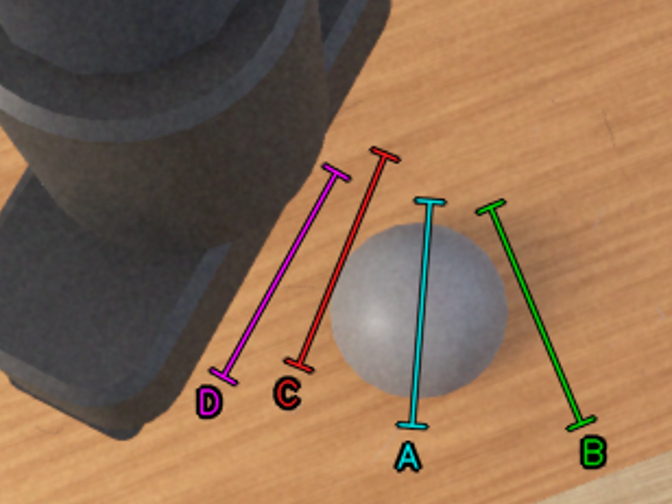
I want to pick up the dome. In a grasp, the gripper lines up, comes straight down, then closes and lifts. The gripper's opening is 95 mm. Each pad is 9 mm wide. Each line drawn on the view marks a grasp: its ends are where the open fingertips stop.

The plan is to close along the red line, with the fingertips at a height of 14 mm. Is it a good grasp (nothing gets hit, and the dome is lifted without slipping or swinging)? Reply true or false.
false
